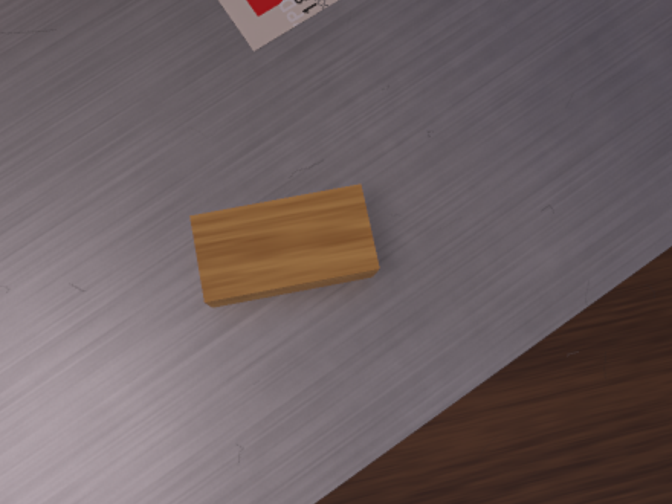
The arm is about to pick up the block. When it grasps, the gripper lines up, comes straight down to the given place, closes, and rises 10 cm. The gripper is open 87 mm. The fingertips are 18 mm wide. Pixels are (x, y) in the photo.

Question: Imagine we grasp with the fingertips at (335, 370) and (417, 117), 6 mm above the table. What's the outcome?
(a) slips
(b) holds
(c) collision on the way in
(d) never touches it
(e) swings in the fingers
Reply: a
